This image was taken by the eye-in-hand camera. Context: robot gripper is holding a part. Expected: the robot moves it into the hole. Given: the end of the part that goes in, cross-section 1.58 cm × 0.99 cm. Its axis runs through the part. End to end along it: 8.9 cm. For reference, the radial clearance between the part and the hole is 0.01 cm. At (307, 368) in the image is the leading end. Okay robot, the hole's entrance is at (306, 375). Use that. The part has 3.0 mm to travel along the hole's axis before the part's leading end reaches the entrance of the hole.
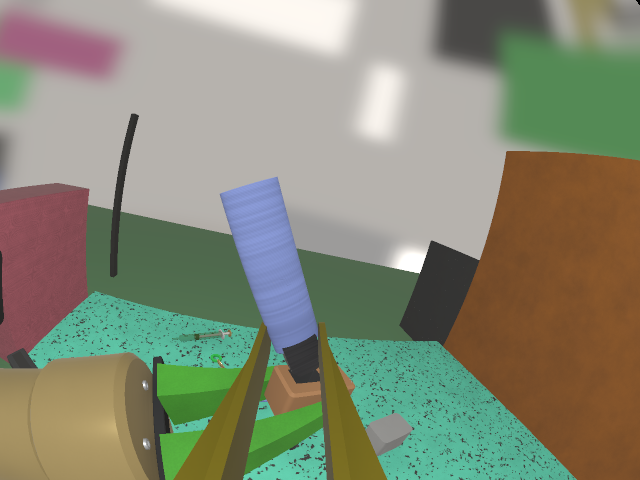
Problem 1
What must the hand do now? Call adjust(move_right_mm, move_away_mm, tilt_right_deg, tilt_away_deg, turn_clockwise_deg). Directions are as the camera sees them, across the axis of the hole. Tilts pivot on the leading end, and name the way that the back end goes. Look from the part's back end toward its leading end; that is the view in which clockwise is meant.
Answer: adjust(1.1, -1.5, 28, 18, -3)
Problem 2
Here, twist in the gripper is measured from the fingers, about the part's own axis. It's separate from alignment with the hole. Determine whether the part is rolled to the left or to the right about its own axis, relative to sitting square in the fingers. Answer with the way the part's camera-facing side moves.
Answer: Right
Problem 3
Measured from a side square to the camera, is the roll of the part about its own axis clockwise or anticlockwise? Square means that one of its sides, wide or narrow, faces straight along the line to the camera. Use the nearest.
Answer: Anticlockwise
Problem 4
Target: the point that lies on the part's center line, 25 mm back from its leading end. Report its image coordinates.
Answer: (293, 330)
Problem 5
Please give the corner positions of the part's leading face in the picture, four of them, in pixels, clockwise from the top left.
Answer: (295, 369), (313, 361), (318, 368), (300, 376)
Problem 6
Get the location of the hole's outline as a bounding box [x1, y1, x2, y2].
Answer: [287, 368, 324, 383]
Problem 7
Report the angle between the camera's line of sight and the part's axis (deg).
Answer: 45°
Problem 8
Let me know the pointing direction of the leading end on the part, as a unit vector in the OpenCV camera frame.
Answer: [0.23, 0.92, 0.32]
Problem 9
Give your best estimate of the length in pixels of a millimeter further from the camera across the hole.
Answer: 1.2
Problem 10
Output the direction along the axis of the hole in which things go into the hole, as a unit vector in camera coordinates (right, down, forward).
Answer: [-0.32, 0.93, 0.17]
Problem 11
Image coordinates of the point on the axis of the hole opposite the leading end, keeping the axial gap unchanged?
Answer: (308, 371)
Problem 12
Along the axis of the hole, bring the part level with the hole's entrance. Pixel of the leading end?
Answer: (305, 373)
